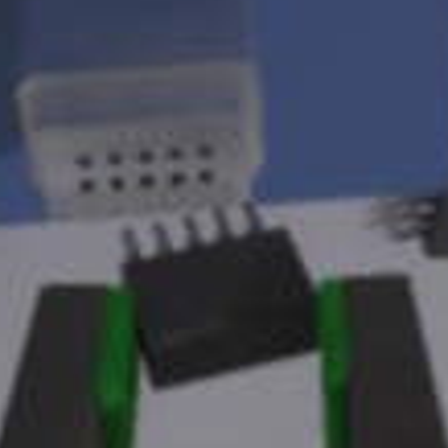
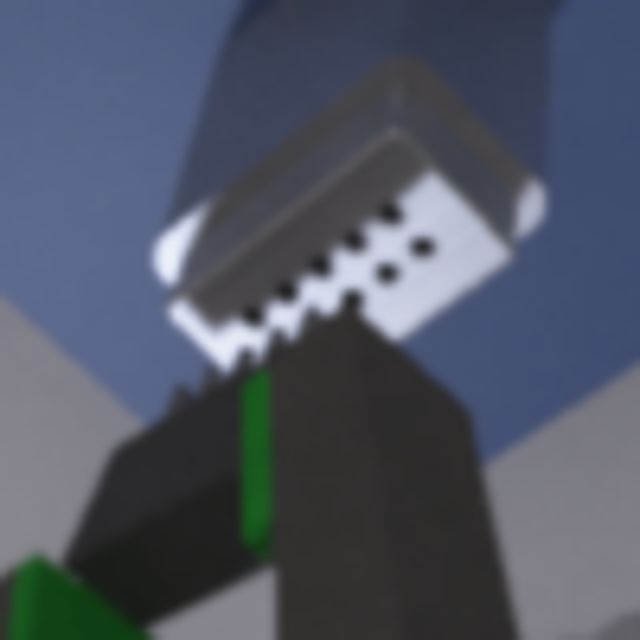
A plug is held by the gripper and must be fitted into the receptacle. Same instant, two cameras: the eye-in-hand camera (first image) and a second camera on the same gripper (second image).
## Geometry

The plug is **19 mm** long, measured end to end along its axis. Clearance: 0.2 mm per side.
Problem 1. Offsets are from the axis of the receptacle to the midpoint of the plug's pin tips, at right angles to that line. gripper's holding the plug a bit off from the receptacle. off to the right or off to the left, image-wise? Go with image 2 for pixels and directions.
to the left
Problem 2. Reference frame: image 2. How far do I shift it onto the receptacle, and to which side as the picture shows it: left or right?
4.1 mm to the right
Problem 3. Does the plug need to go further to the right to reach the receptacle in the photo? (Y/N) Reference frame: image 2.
Y
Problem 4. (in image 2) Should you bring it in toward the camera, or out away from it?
In toward the camera
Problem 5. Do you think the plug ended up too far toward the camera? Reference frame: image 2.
No
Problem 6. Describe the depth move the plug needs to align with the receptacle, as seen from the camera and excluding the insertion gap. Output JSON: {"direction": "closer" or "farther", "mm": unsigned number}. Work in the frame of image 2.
{"direction": "closer", "mm": 2.4}
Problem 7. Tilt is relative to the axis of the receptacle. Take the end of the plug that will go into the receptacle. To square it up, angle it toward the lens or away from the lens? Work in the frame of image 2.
Away from the lens
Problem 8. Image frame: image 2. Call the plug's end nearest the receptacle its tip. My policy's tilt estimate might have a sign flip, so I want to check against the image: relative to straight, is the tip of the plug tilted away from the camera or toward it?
The tip is tilted toward the camera.
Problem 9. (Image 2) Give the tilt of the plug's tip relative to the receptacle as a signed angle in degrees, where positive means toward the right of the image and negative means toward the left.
+7.2°
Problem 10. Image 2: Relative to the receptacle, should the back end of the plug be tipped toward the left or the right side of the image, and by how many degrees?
Toward the right side, 7.2 degrees
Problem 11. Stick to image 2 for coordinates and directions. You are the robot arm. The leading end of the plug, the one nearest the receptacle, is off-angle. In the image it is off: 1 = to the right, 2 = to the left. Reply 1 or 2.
1
